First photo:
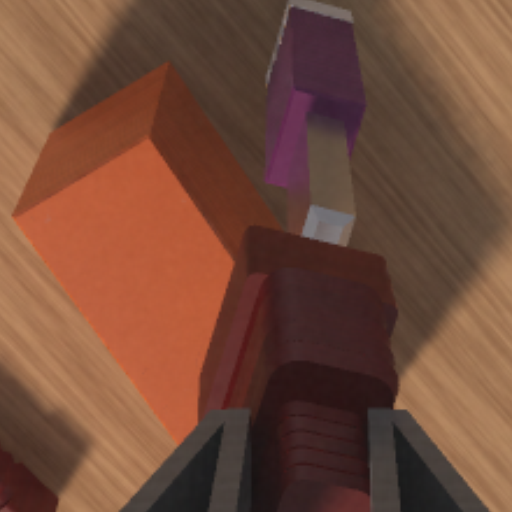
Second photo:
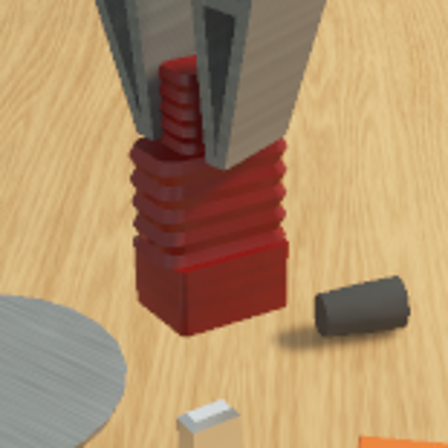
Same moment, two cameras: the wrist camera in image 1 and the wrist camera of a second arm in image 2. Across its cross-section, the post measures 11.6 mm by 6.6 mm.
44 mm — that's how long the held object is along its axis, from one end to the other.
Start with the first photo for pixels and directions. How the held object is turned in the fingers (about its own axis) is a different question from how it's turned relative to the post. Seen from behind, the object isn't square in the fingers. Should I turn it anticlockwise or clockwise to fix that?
anticlockwise

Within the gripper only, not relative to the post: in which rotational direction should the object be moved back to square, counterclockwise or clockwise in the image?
Counterclockwise

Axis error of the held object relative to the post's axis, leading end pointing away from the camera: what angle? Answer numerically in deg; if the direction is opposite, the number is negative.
-3.2

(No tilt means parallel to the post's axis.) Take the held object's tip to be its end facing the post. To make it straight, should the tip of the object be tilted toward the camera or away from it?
The tip should be tilted 3.2° away from the camera.

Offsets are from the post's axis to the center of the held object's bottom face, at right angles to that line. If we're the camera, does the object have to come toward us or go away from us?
away from us
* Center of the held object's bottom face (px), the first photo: (291, 321)
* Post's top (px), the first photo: (322, 251)
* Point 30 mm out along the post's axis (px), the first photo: (328, 348)
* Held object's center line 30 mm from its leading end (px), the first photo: (305, 462)
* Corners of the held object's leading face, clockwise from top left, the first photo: (246, 221), (389, 256), (334, 415), (196, 384)
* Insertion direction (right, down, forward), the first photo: [-0.03, -0.28, 0.96]
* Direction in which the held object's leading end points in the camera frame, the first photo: [-0.07, -0.33, 0.94]
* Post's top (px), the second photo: (208, 410)
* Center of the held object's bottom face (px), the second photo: (211, 303)
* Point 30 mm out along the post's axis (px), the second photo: (204, 281)
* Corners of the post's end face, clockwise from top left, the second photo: (186, 413), (221, 399), (231, 407), (195, 421)
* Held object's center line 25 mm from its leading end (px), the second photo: (209, 173)
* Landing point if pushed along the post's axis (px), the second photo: (215, 425)
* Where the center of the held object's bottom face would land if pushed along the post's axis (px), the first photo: (290, 232)
